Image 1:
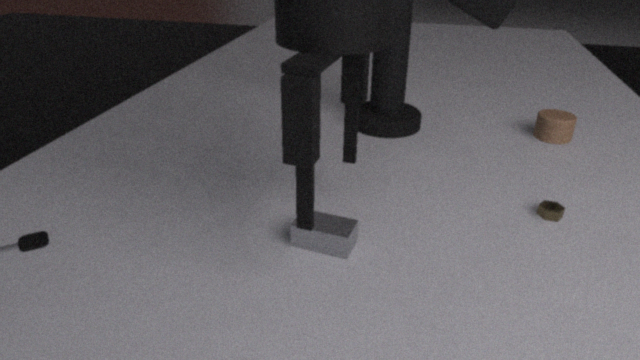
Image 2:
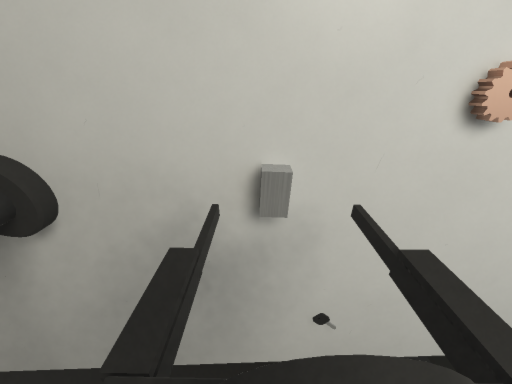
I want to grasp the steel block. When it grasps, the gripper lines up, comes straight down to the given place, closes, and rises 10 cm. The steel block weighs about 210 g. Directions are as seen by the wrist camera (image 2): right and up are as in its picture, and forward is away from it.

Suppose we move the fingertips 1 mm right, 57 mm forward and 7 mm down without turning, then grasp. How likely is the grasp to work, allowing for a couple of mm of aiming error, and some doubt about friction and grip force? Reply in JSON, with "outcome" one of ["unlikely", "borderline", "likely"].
{"outcome": "borderline"}
